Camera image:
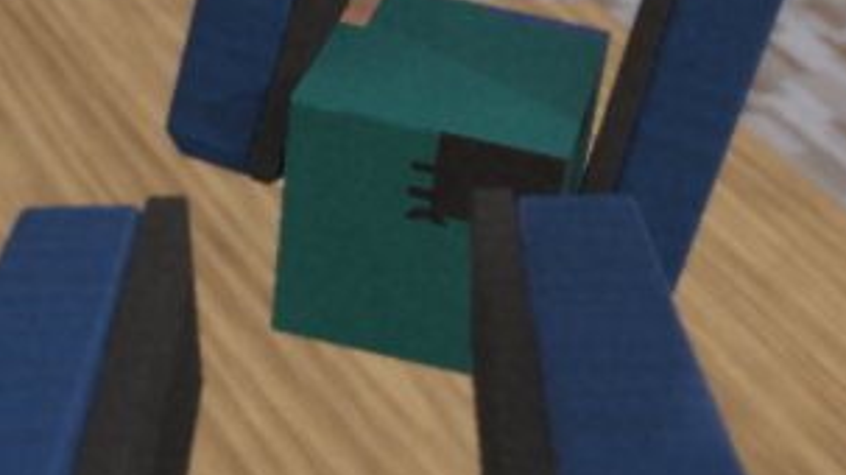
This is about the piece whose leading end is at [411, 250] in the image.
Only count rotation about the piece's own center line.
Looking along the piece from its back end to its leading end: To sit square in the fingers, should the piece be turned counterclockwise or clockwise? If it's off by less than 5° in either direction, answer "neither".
counterclockwise
